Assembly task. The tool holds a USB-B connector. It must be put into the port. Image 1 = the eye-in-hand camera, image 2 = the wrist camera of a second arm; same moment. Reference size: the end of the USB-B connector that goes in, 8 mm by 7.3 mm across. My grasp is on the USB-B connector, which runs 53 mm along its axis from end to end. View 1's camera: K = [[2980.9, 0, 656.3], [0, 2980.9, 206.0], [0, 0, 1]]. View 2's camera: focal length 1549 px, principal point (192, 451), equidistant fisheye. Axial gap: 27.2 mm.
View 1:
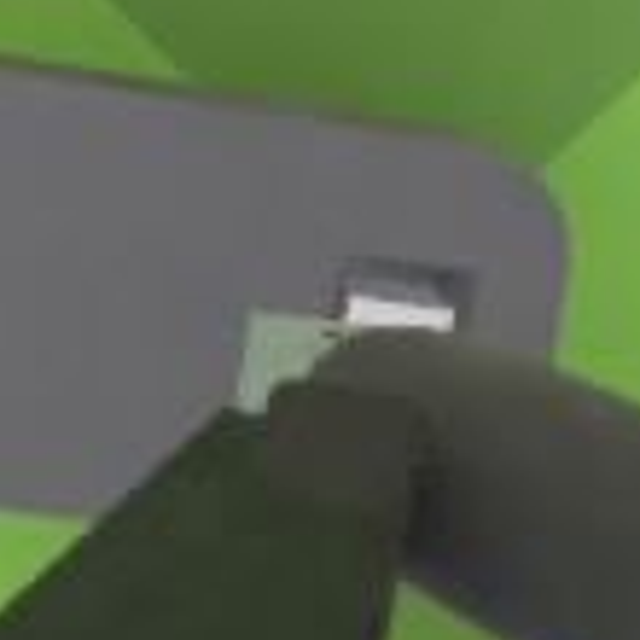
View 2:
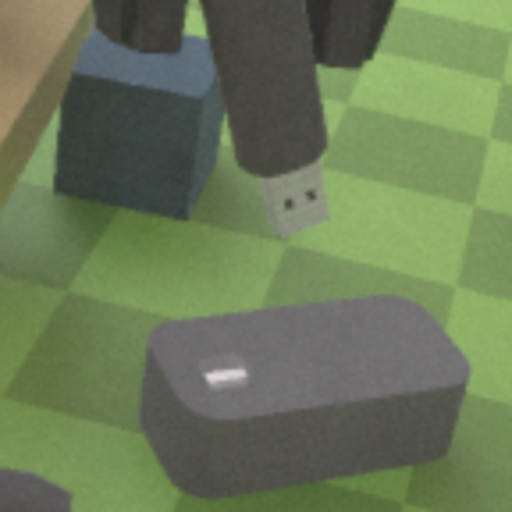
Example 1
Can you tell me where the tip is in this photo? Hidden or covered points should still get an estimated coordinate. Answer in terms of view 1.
(309, 387)
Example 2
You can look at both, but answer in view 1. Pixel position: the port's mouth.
(400, 324)
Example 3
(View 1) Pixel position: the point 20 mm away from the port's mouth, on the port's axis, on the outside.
(435, 378)
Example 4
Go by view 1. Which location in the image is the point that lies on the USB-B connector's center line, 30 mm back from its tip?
(583, 526)
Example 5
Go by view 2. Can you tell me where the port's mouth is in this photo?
(226, 371)
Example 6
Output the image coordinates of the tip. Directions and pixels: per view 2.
(295, 216)
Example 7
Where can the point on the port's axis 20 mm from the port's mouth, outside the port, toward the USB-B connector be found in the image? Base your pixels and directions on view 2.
(244, 263)
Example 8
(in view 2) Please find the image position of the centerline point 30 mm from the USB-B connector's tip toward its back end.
(261, 47)
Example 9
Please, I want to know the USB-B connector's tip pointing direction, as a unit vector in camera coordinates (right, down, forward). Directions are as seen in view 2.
[0.20, 0.67, 0.72]
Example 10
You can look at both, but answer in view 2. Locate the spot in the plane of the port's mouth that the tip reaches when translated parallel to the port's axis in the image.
(268, 364)
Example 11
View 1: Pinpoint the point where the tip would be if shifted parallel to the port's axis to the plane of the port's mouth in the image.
(280, 311)
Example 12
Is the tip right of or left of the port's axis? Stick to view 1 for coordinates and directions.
left
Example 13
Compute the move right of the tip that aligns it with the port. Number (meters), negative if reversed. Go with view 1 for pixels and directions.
0.0073
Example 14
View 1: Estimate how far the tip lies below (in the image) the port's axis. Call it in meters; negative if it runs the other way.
-0.0010
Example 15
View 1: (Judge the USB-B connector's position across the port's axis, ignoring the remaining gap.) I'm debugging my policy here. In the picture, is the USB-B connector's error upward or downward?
Upward
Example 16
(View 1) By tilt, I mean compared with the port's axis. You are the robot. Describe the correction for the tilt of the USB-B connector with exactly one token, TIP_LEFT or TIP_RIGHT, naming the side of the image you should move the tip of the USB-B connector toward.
TIP_RIGHT
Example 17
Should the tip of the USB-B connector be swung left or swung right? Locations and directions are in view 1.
It should be swung right.
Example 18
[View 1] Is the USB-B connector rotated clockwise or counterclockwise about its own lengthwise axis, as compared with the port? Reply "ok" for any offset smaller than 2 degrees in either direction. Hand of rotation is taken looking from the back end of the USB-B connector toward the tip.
ok
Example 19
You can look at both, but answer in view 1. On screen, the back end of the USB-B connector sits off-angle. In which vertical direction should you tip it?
Up
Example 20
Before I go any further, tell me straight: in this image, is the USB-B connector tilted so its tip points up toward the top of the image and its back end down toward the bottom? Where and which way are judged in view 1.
Yes
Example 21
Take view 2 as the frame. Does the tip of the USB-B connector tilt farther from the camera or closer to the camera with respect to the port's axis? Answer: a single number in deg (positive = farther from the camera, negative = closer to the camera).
10
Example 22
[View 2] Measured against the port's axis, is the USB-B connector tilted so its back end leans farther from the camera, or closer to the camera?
closer
